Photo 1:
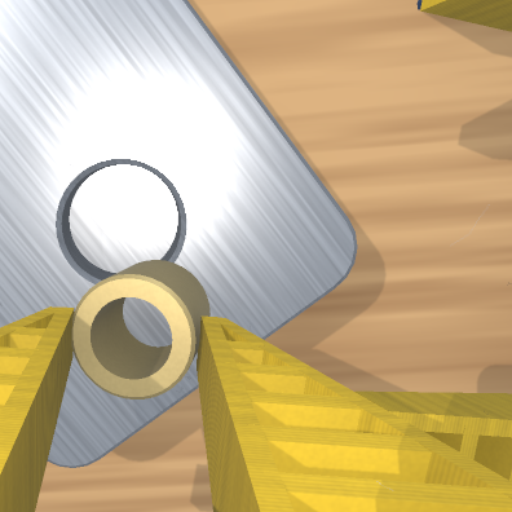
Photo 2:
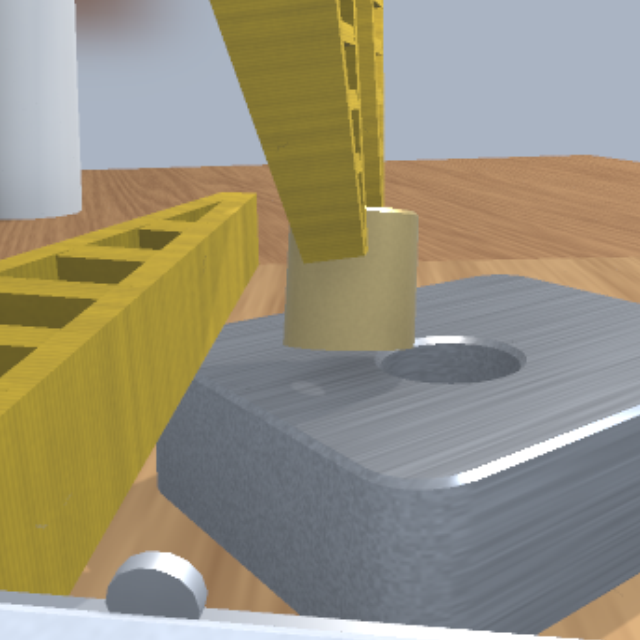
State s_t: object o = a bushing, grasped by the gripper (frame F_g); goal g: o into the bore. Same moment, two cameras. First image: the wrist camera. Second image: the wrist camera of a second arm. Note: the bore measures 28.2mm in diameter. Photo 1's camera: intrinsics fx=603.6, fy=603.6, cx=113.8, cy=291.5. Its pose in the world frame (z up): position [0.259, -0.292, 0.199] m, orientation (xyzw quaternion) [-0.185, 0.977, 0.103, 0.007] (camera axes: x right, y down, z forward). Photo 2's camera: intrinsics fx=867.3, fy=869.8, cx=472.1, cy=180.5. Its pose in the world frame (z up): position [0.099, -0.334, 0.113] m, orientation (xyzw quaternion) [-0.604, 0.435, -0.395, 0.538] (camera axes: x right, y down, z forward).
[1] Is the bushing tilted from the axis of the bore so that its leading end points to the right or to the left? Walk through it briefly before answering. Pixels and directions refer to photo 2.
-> Leading end at x=349, y=345
10 mm back along its center line: x=351, y=291
If it were straight, that would be at x=348, y=293
The difference has a component of 2.1 px to the right
At about 5.31 px/mm, that's 2.1 / 5.31 = 0.4 mm
Its rear end leans asin(0.4 / 10) = 2° that way, so its leading end points to the left
So: left

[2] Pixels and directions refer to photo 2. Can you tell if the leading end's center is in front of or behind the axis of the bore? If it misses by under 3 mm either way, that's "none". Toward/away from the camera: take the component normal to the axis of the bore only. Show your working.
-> Leading end at x=349, y=345, bore at x=450, y=357
Gap along the axis ≈ 5.4 mm
Pushed straight in, it lands at x=349, y=372
Its miss has a component of 13.0 px toward the viewer
Scale that way ≈ 1.64 px/mm
Offset = 13.0 / 1.64 = 7.9 mm
So: in front

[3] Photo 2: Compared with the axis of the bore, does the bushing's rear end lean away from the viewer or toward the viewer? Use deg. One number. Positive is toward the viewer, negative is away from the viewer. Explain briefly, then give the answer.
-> If it were straight, the bushing would be seen about 73° from end-on
It's seen about 85° from end-on
Its rear end leans 85 - 73 = 12° away from the viewer, so its leading end points toward the viewer
So: -12

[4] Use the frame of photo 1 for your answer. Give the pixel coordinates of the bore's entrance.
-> x=120, y=225

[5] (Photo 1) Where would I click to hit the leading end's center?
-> x=156, y=312

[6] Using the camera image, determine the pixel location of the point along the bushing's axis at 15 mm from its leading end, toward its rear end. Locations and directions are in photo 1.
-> x=142, y=326

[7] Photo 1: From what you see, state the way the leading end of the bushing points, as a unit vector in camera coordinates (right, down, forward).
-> [0.26, -0.16, 0.95]

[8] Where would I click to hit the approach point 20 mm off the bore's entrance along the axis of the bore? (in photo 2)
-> x=451, y=259

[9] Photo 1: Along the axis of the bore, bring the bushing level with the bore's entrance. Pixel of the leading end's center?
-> x=156, y=307

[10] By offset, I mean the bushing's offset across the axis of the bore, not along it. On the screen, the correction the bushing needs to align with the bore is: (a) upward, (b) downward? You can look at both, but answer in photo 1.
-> (a) upward

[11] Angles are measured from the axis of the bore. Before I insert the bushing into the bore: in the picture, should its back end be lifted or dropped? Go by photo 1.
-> Dropped

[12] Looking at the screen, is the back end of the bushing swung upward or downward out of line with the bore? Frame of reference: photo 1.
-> upward
